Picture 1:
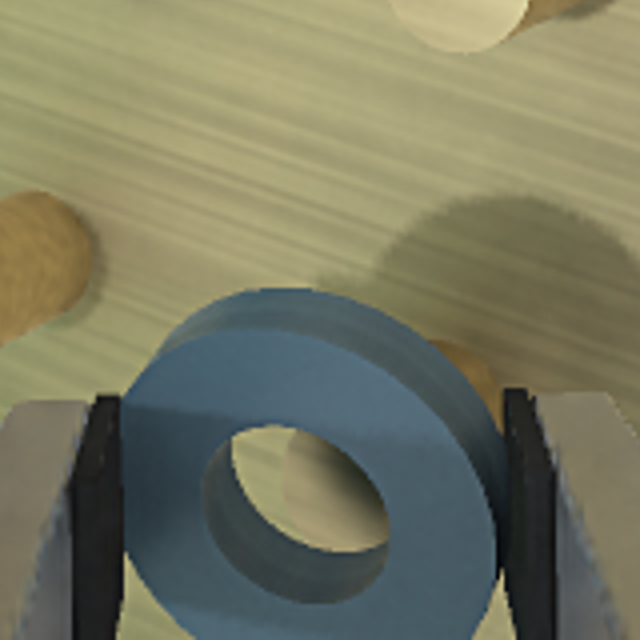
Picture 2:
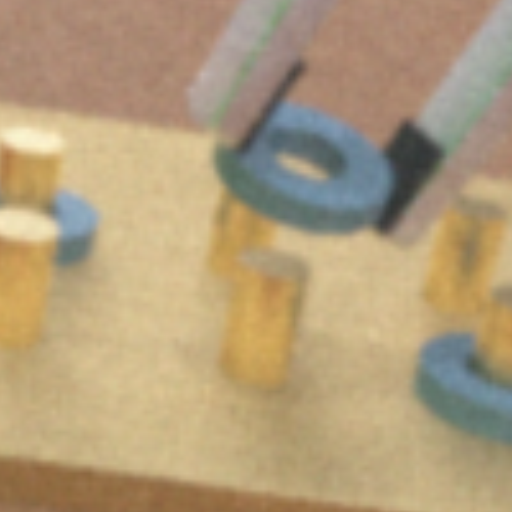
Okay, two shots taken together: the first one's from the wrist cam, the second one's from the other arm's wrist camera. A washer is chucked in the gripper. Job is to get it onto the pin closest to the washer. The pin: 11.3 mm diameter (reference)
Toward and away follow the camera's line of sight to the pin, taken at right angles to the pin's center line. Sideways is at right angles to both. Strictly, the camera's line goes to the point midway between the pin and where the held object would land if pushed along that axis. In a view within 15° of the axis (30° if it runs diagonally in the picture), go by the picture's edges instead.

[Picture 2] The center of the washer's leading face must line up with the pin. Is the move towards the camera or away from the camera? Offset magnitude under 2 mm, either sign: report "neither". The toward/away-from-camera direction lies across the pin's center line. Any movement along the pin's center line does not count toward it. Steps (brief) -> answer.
Picture 2: leading end at (295, 182), pin at (275, 262)
Picture 1: leading end at (322, 466), pin at (351, 488)
Let g be the gap along the axis, d the offset away from picture 2's camera, and s the offset to the right in picture 2
s ≈ 0.4 mm
In picture 2 it looks 12.7 mm out along the axis: 0.93 g + 0.37 d = 12.7
In picture 1 it looks 0.6 mm out along the axis: 0.52 g - 0.78 d - 0.35 s = 0.6
Solving: g = 11.1 mm, d = 6.4 mm
Answer: towards
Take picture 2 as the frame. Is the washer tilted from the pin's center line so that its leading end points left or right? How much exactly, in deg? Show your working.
Leading end at (295, 182)
10 mm back along its center line: (318, 128)
If it were straight, that would be at (308, 120)
The difference has a component of 11.2 px right
At about 6.72 px/mm, that's 11.2 / 6.72 = 1.7 mm
Its tail end leans asin(1.7 / 10) = 10° that way, so its leading end points left
Answer: 10° left
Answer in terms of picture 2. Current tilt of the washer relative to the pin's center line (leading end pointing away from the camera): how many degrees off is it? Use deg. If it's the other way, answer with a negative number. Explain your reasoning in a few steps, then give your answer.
If it were straight, the washer would be seen about 71° from end-on
It's seen about 60° from end-on
Its tail end leans 71 - 60 = 11° towards the camera, so its leading end points away from the camera
Answer: 11
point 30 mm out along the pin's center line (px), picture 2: (315, 74)
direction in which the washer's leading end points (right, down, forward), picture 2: [-0.27, 0.77, 0.58]
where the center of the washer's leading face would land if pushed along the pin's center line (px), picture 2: (280, 248)
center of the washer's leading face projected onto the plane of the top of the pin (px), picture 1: (385, 414)
